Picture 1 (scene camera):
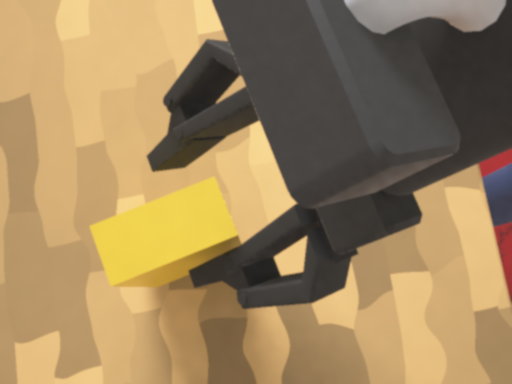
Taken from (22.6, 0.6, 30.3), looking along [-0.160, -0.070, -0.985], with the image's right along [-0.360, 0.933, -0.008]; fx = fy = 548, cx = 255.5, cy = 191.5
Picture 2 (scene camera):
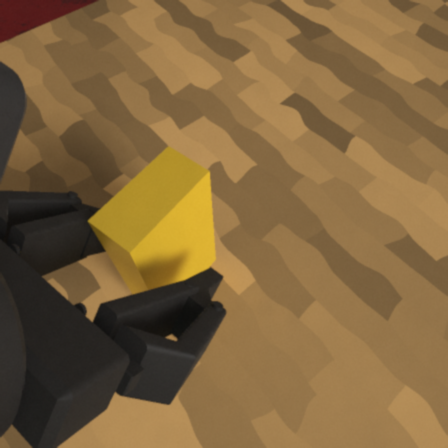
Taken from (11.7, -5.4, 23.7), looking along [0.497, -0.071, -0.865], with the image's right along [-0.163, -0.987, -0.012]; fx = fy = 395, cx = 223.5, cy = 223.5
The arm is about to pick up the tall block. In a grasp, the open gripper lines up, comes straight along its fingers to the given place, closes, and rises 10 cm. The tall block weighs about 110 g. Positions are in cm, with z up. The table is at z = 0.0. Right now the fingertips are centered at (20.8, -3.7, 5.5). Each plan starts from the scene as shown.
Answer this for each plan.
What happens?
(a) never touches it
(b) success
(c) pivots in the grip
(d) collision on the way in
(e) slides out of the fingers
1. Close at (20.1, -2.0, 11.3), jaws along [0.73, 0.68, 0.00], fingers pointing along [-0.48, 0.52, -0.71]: a
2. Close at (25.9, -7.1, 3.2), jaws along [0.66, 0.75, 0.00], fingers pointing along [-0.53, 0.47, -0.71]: a
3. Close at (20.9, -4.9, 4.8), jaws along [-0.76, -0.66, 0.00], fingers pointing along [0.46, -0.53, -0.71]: d
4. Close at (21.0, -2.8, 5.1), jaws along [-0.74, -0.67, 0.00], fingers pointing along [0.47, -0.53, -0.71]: b
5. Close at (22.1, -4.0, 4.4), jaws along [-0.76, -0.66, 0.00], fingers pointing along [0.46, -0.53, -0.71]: b
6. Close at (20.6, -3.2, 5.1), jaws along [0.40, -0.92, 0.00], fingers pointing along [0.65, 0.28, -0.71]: d
